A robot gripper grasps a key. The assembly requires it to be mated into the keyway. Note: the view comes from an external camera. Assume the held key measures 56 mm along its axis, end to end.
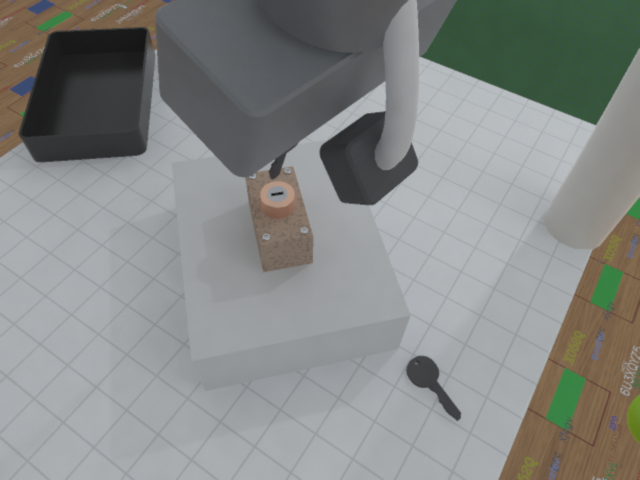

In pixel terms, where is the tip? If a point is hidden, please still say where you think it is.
[272, 177]

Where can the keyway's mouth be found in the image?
[277, 193]

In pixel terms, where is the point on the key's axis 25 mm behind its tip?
[278, 158]

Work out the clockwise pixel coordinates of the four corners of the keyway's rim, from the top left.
[270, 193], [283, 191], [284, 194], [271, 196]

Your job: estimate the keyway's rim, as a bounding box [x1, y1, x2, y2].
[270, 191, 284, 196]

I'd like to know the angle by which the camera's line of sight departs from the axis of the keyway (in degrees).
41°

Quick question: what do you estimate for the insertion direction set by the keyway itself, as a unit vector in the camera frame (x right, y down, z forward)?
[-0.03, 0.58, 0.81]

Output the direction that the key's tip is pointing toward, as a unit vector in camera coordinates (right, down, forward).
[-0.24, 0.38, 0.89]

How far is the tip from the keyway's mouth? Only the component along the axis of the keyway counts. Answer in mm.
20.0 mm

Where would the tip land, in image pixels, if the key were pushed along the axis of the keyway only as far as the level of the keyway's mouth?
[273, 197]

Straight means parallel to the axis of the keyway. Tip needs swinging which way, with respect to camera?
Toward the camera.

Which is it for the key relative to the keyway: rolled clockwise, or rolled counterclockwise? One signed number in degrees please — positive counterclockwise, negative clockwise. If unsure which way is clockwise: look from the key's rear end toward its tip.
+23

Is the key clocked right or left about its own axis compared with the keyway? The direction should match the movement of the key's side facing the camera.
Right

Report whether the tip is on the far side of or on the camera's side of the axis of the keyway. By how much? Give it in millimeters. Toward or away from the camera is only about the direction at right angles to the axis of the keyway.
Camera's side, 2.8 mm

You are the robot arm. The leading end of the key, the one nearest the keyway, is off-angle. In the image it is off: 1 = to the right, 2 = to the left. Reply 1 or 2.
2

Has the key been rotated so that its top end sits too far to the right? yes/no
yes
